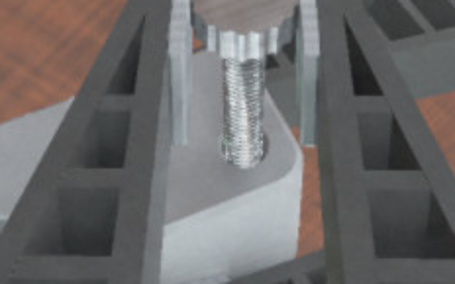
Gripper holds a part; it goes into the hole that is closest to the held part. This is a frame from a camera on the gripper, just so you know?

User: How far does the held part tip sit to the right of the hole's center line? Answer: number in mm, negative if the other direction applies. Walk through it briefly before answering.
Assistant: Tip at (243, 152), hole at (243, 144)
Gap along the axis ≈ 3.0 mm
Pushed straight in, it lands at (243, 163)
Its miss has a component of 0.3 px to the left
Scale that way ≈ 6.49 px/mm
Offset = 0.3 / 6.49 = 0.0 mm
=> 0.0
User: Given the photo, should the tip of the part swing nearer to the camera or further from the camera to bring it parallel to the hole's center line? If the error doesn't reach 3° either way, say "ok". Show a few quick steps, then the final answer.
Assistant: Tip at (243, 152)
30 mm back along its center line: (244, 26)
If it were straight, that would be at (243, 29)
The difference has a component of 2.8 px further from the camera
At about 5.9 px/mm, that's 2.8 / 5.9 = 0.5 mm
Its back end leans asin(0.5 / 30) = 1° that way, so its tip points nearer to the camera
=> ok
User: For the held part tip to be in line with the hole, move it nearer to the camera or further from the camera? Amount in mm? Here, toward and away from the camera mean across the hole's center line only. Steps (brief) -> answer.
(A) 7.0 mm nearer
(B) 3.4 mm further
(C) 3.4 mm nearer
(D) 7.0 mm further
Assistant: Tip at (243, 152), hole at (243, 144)
Gap along the axis ≈ 3.0 mm
Pushed straight in, it lands at (243, 163)
Its miss has a component of 18.4 px nearer to the camera
Scale that way ≈ 5.48 px/mm
Offset = 18.4 / 5.48 = 3.4 mm
=> B
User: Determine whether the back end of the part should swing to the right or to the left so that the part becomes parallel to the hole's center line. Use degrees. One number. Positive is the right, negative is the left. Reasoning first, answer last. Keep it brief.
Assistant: Tip at (243, 152)
30 mm back along its center line: (244, 26)
If it were straight, that would be at (243, 29)
The difference has a component of 0.4 px to the right
At about 7.56 px/mm, that's 0.4 / 7.56 = 0.1 mm
Its back end leans asin(0.1 / 30) = 0° that way
=> 0
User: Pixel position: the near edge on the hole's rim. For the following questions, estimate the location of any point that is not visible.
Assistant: (243, 164)
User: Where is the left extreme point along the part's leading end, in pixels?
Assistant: (224, 152)
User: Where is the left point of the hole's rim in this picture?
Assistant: (221, 144)
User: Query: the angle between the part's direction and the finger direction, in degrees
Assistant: 72°
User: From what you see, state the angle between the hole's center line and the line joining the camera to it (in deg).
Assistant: 33°
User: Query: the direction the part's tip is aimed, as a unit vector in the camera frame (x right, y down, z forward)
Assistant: [0.01, 0.63, 0.77]
